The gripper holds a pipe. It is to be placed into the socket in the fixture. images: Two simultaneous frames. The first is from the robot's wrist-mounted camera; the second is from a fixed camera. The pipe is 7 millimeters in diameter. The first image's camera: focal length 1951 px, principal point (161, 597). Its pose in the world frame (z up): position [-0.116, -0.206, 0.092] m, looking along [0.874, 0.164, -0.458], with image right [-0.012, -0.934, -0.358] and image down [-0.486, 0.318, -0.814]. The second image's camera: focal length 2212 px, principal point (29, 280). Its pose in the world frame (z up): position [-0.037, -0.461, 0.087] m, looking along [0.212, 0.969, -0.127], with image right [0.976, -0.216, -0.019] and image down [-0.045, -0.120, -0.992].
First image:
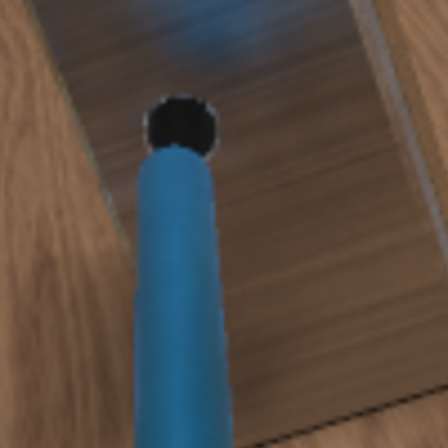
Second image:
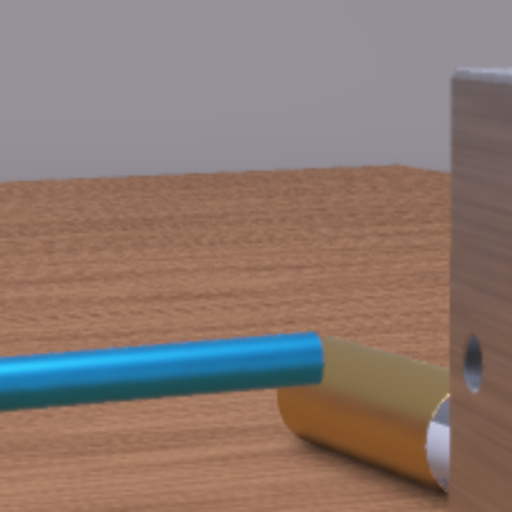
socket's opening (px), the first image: (181, 132)
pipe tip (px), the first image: (174, 183)
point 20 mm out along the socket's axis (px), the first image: (169, 197)
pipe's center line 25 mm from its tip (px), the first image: (178, 285)
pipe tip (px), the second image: (315, 358)
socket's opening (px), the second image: (472, 362)
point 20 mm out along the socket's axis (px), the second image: (326, 368)
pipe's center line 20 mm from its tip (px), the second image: (167, 370)
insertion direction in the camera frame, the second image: [0.99, -0.04, 0.13]
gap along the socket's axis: 0.022 m
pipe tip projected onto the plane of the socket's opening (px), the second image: (475, 351)
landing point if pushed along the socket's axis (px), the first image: (187, 113)
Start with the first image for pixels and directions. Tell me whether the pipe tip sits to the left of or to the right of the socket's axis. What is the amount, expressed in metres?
0.000 m
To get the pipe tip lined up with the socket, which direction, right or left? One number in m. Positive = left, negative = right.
0.000
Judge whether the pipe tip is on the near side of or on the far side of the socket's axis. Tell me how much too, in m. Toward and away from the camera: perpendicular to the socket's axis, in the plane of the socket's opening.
near side, 0.002 m
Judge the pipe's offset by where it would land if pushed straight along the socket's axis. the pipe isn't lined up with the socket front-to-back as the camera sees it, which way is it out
forward, toward the camera
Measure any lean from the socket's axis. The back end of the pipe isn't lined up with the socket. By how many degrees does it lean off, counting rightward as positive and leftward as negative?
+4.1°
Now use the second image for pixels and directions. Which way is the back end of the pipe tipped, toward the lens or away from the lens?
Toward the lens
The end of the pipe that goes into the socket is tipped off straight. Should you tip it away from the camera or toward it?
toward
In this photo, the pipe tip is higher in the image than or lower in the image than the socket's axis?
higher
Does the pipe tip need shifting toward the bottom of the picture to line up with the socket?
yes
